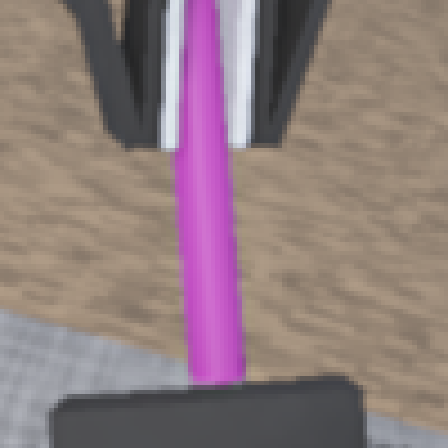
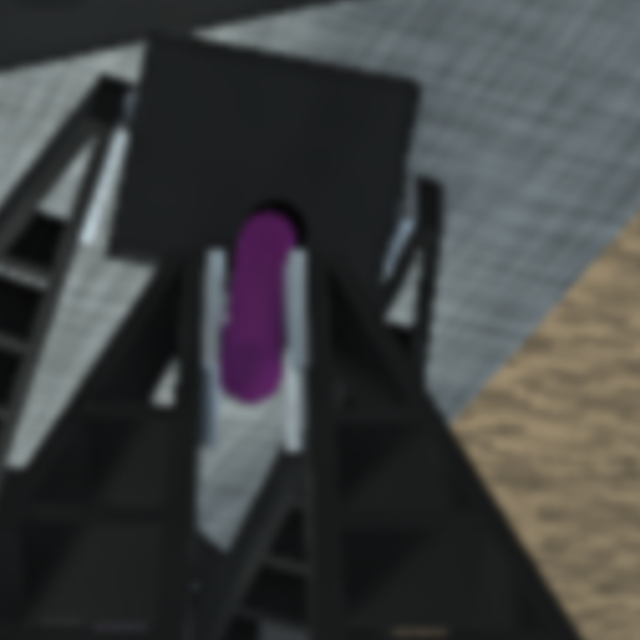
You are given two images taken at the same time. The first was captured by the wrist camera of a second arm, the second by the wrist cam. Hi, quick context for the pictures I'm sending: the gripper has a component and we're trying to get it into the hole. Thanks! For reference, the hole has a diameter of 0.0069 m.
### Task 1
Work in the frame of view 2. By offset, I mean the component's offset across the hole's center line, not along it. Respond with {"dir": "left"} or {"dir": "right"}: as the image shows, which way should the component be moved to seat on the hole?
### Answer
{"dir": "right"}
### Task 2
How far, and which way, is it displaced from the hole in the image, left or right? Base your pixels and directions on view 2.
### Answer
1.0 mm left
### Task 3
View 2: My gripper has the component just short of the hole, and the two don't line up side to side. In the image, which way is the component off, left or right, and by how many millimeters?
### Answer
Left, 1.0 mm
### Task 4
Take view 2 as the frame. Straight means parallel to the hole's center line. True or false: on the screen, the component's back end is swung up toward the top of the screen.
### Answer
False
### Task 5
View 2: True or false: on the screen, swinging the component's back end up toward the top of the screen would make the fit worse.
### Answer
False
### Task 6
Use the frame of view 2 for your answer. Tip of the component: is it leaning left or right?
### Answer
Right.
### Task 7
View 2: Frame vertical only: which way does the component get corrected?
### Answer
Toward the top
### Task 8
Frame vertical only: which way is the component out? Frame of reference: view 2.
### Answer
Toward the bottom
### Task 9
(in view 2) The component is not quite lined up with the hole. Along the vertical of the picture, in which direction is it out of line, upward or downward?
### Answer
Downward
